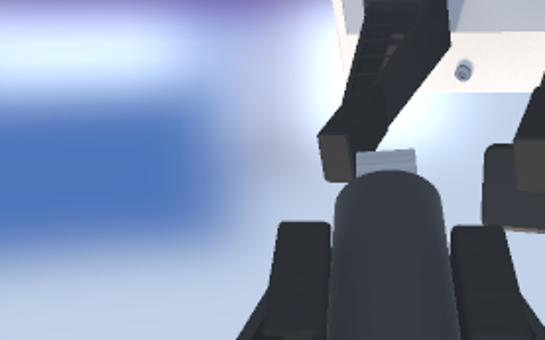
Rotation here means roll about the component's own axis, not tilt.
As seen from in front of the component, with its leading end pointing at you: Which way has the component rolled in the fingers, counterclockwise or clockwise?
Clockwise
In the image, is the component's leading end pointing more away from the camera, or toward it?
Away
